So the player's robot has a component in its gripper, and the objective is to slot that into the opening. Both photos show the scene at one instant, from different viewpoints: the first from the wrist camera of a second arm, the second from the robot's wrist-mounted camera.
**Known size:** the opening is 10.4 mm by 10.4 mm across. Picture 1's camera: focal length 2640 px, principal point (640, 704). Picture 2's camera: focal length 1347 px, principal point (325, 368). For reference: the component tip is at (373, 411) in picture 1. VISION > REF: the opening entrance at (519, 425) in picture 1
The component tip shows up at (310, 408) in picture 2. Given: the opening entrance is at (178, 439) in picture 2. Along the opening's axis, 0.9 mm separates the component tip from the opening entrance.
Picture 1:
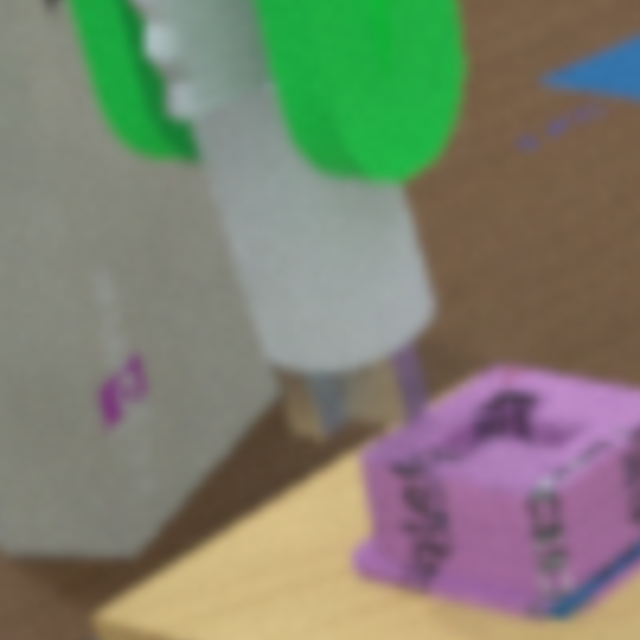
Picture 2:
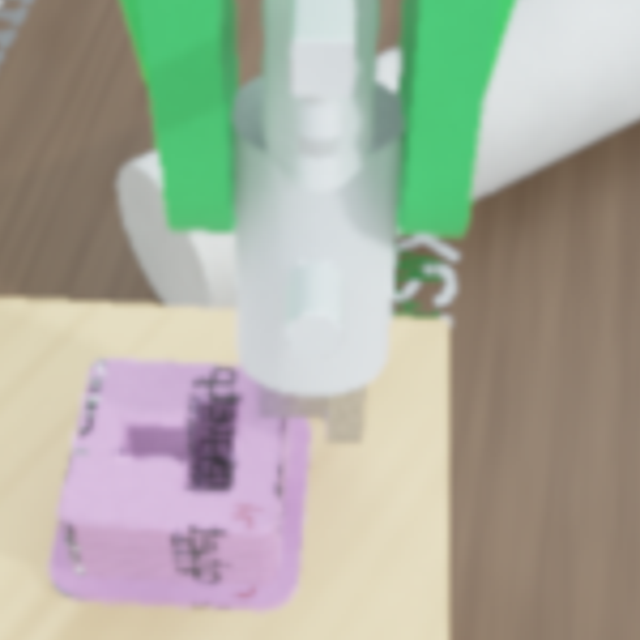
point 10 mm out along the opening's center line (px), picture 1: (502, 309)
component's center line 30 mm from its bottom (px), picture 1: (272, 70)
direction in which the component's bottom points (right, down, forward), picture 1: [0.19, 0.79, 0.59]
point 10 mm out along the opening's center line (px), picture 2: (169, 369)
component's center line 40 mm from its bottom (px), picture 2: (321, 12)
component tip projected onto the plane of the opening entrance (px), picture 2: (310, 413)
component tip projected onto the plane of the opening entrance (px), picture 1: (375, 421)

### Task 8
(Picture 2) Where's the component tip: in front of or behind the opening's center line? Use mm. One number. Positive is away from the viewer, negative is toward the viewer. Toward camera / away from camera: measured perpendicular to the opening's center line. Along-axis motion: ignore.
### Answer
2.0

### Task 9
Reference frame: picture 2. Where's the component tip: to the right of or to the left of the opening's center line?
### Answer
right

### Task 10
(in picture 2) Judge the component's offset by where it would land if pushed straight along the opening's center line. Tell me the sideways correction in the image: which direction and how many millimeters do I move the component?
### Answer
Left, 12.4 mm

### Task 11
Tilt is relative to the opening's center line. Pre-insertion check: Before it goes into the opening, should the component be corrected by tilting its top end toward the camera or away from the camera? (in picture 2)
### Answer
Its top end should be tilted 8° toward the camera.

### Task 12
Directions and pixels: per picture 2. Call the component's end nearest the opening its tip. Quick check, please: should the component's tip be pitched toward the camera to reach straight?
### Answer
No

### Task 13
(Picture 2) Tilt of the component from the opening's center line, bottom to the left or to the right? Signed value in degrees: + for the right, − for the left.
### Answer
-2

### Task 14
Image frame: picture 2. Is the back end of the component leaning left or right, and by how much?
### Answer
Right, 2°
